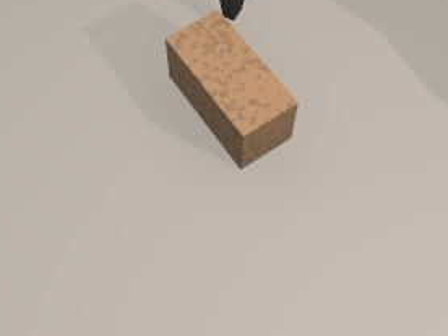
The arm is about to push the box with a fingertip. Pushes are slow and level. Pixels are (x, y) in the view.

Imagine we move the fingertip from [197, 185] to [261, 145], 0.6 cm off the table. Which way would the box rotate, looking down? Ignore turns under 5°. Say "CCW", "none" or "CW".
CCW
